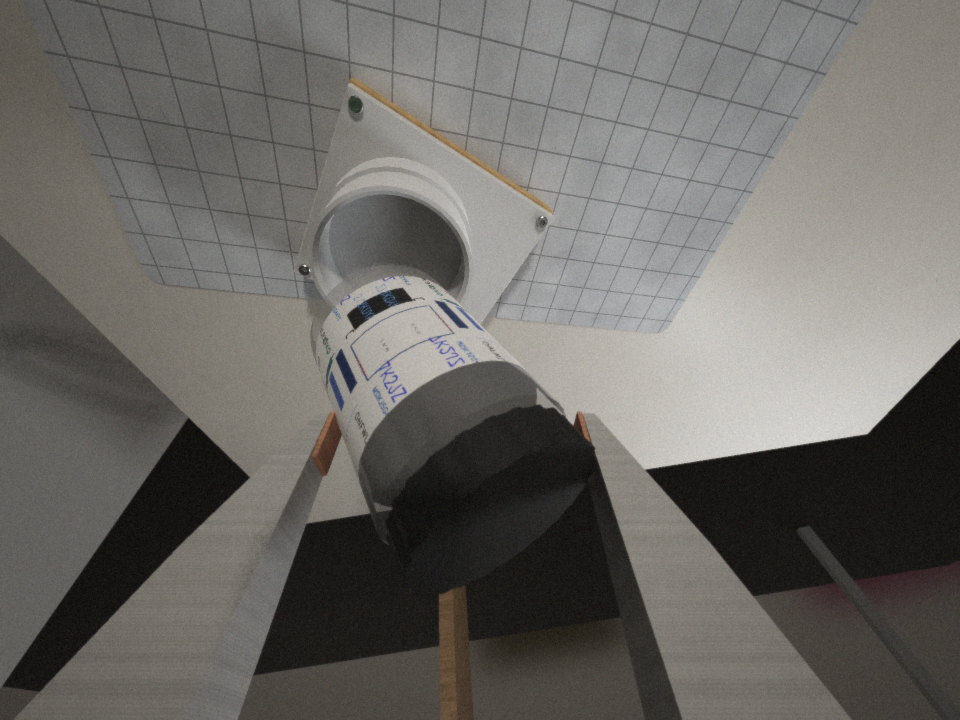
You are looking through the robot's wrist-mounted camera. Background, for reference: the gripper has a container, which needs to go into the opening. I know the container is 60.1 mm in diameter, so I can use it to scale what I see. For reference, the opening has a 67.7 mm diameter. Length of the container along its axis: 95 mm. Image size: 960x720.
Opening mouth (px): (393, 272)
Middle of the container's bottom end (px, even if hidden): (385, 329)
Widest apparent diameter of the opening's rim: 151 px
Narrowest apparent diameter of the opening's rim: 130 px
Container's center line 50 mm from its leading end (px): (435, 406)
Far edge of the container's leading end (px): (379, 381)
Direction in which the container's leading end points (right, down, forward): [-0.51, -0.57, 0.65]
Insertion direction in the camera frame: [-0.10, -0.64, 0.76]
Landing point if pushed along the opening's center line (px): (392, 294)
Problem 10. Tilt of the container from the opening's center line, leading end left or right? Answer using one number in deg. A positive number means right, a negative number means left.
-24
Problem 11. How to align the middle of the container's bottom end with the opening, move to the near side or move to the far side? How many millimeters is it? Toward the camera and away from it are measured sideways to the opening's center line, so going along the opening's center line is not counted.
Near side, 12.2 mm
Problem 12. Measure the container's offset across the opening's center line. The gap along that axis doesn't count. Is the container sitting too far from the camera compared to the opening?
Yes
